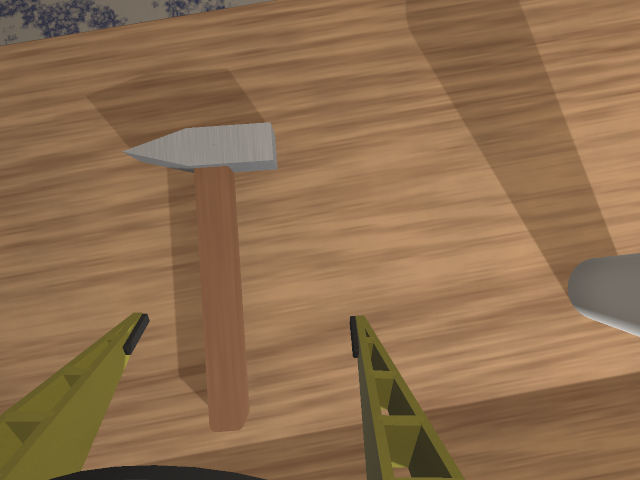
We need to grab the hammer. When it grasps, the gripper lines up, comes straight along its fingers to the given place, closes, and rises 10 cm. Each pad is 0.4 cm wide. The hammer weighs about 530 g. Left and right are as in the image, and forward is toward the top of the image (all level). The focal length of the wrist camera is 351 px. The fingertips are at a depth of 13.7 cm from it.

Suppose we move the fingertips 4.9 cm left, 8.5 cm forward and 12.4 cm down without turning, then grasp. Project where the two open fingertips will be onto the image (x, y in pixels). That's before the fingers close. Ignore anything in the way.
(164, 173) and (268, 175)

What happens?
It's held firmly, and lifts cleanly.

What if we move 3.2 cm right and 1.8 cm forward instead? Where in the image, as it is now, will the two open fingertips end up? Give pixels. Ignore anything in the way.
(232, 269) and (431, 272)

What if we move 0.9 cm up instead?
(136, 321) and (352, 323)
